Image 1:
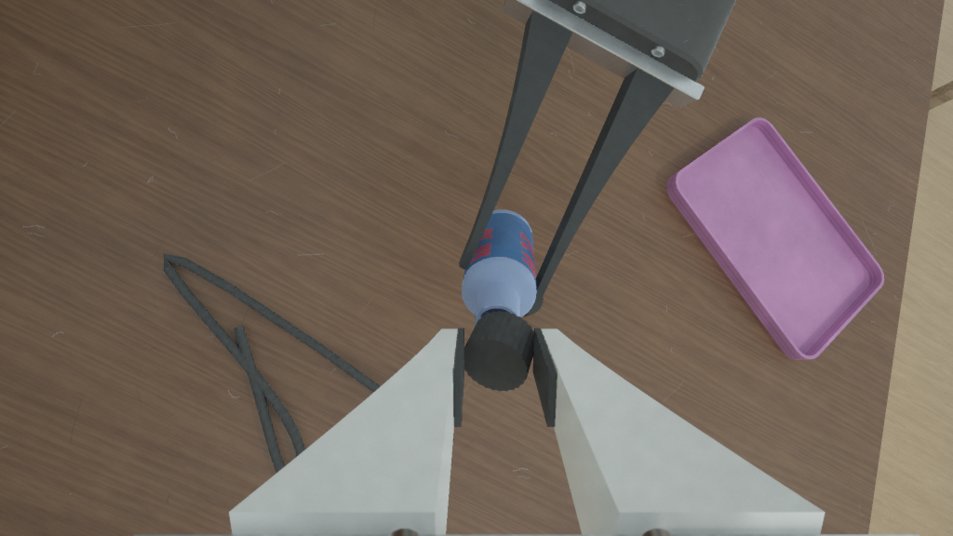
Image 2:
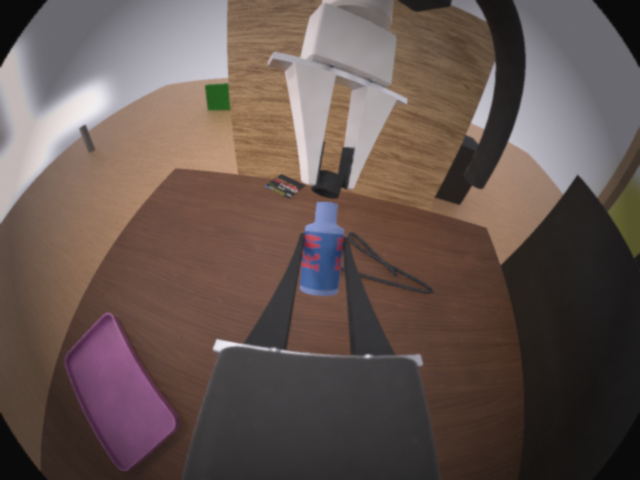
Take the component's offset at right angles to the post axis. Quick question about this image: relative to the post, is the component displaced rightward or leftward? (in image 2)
It's displaced leftward.
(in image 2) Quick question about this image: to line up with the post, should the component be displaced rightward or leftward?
It should be displaced rightward.
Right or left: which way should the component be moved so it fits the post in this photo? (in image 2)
right
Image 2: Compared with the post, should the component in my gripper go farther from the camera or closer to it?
It should go farther from the camera.
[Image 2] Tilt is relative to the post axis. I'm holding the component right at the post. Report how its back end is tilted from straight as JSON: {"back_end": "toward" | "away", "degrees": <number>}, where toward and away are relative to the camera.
{"back_end": "away", "degrees": 7}
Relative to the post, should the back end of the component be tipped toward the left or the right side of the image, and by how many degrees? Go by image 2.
Toward the left side, 11 degrees
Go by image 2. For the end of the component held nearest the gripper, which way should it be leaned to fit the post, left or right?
left
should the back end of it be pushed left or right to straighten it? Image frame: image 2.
left
